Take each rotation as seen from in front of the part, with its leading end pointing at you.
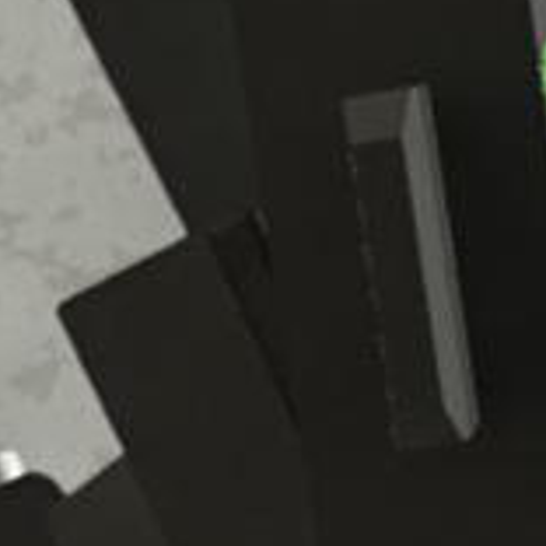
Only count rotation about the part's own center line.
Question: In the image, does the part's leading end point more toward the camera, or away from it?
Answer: toward
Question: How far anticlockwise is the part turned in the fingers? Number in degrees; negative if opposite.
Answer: -18.2
